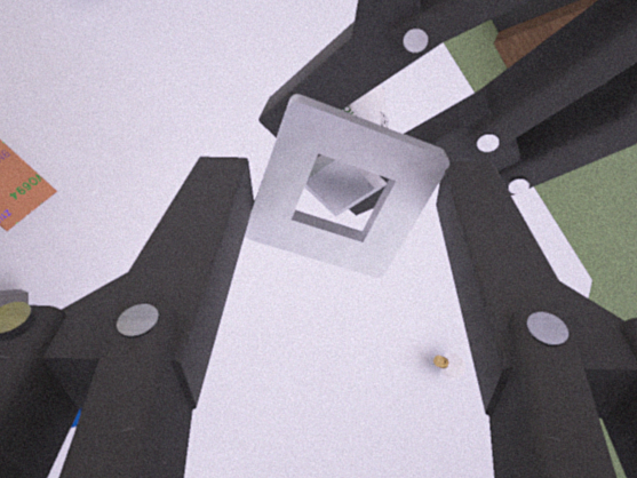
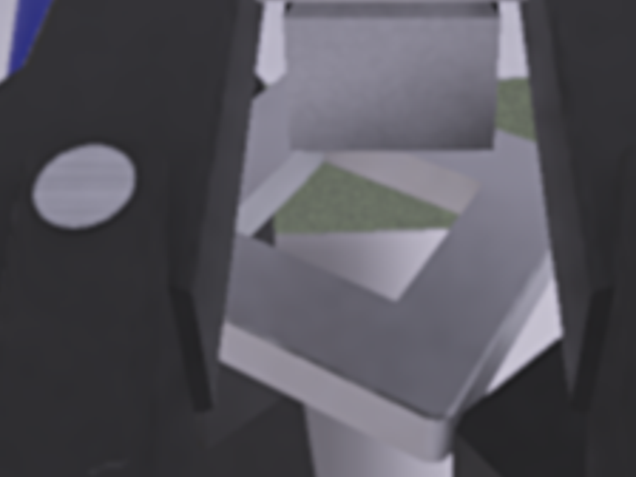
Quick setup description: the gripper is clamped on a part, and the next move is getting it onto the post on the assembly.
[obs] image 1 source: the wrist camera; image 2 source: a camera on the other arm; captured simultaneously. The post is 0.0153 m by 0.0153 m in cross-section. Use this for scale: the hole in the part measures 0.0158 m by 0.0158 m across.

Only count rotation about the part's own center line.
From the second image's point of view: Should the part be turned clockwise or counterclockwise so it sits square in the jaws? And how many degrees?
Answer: clockwise, 21.2°
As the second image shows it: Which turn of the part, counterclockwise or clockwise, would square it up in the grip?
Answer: clockwise
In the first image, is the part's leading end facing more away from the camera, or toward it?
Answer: away
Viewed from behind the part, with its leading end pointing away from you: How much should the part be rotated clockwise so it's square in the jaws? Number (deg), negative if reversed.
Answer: -21.2
